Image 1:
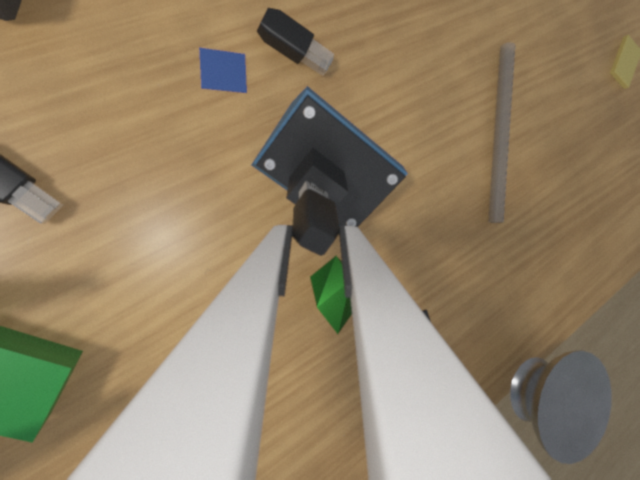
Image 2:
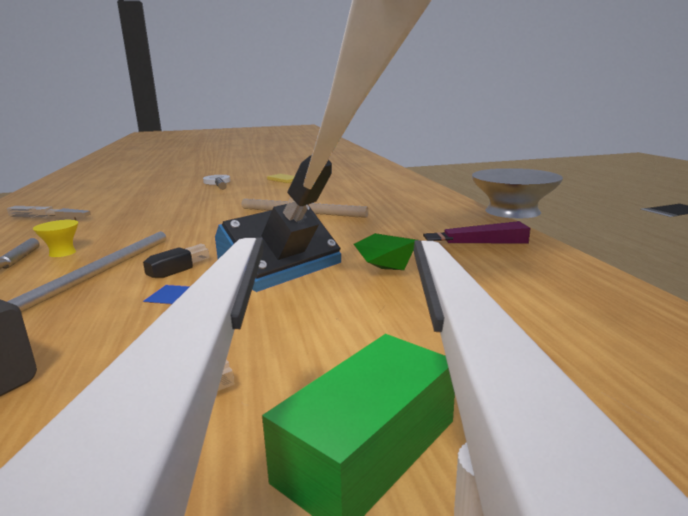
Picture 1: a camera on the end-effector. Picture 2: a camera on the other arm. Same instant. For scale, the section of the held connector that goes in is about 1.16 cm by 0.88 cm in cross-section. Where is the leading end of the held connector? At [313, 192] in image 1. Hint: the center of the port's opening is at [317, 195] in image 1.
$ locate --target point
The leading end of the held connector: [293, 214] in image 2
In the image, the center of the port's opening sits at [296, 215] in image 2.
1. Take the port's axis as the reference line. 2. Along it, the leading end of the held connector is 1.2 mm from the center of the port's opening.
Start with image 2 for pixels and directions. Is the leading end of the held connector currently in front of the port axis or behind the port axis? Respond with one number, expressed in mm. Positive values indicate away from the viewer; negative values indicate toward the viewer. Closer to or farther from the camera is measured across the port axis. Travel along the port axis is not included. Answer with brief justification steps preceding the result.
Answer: Image 2: tip at [293, 214], port at [296, 215]
Image 1: tip at [313, 192], port at [317, 195]
Let g be the gap along the axis, d the offset away from image 2's camera, and s the offset to the right in image 2
s ≈ -2.2 mm
In image 2 it looks -0.3 mm out along the axis: 0.74 g + 0.67 d = -0.3
In image 1 it looks -1.8 mm across the axis (right is positive): 1.0 d - 0.01 s = -1.8
Solving: g = 1.2 mm, d = -1.8 mm
Answer: -1.8
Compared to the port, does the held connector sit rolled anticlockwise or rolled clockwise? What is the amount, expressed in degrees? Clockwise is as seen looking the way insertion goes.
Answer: anticlockwise, 7°
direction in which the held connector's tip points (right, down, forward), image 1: [-0.05, -0.53, 0.85]
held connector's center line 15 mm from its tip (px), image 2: [302, 196]
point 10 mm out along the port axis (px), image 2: [302, 204]
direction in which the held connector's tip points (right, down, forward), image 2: [-0.41, 0.62, 0.67]
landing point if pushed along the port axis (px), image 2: [292, 215]
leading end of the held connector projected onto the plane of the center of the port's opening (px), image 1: [313, 191]
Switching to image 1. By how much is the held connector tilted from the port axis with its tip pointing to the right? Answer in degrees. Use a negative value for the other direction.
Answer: -2
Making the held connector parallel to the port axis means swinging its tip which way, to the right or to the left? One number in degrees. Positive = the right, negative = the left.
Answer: +2
